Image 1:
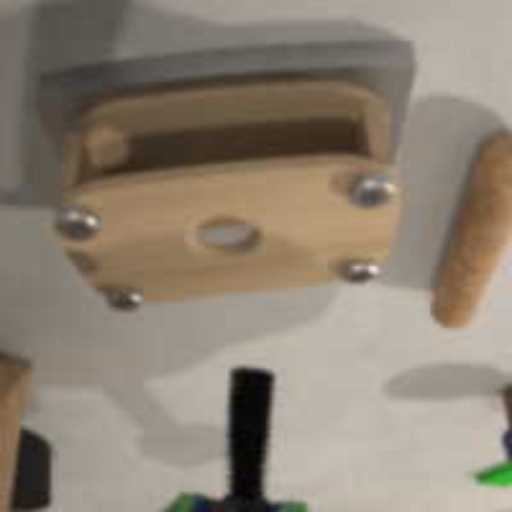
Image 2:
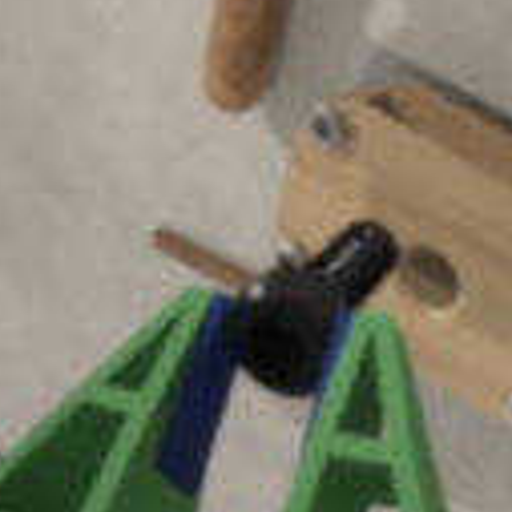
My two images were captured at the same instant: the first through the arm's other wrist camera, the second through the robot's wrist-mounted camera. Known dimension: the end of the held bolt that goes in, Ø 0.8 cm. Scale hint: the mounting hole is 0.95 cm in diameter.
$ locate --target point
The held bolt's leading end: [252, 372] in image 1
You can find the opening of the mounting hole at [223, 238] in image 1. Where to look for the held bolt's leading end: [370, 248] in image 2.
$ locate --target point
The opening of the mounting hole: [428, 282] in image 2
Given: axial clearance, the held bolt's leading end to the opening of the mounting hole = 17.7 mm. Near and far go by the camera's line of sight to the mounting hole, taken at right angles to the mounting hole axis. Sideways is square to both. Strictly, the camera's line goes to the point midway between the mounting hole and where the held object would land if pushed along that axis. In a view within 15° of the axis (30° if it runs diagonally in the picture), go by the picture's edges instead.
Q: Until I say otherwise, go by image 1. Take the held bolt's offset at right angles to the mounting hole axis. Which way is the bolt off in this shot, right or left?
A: It's off to the right.
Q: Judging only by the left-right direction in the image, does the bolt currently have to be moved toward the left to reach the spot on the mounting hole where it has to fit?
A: Yes
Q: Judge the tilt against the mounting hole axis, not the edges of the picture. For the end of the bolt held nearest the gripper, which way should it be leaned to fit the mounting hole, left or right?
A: right
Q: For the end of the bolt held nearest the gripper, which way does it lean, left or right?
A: left
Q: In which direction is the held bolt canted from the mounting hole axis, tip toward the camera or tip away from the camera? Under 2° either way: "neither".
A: toward
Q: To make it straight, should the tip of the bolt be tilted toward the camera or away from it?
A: The tip should be tilted 7° away from the camera.
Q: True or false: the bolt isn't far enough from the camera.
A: False
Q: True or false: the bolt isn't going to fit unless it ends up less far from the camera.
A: True
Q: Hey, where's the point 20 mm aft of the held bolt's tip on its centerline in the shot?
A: [246, 496]
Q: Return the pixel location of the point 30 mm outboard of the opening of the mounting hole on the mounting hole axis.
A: [237, 432]
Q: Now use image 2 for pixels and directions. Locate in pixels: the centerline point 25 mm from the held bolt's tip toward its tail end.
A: [283, 338]
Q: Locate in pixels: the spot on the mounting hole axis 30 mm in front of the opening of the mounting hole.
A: [305, 374]
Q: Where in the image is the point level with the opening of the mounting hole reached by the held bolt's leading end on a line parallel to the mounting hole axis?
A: [440, 205]
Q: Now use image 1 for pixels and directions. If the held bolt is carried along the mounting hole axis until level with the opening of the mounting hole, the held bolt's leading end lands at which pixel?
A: [245, 274]
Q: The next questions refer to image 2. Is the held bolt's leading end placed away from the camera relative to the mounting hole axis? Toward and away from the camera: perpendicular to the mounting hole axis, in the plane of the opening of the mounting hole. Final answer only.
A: no
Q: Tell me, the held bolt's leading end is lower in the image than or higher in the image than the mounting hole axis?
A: higher
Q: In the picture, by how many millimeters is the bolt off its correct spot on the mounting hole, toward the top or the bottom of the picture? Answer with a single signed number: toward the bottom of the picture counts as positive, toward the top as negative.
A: -8 mm
